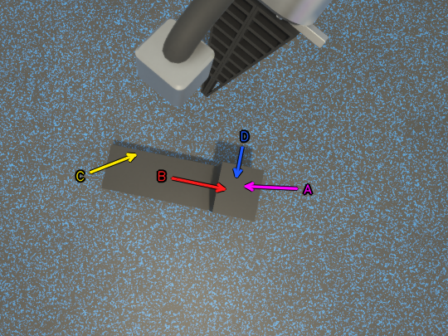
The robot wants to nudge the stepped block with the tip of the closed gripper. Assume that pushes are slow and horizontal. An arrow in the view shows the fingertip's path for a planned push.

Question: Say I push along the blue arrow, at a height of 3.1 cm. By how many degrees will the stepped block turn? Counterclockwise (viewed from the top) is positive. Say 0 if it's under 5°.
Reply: -8
